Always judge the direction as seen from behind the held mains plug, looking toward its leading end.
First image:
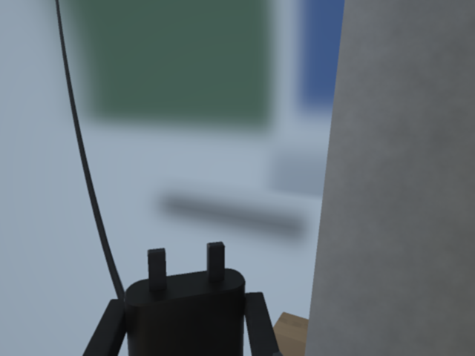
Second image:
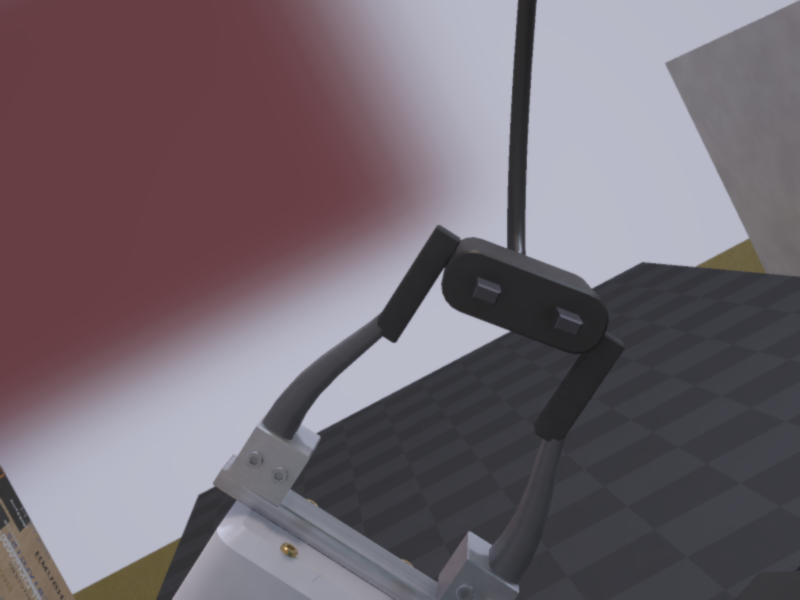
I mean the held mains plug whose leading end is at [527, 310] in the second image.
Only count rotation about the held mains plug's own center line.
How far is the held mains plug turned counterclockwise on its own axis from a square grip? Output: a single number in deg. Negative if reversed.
-12
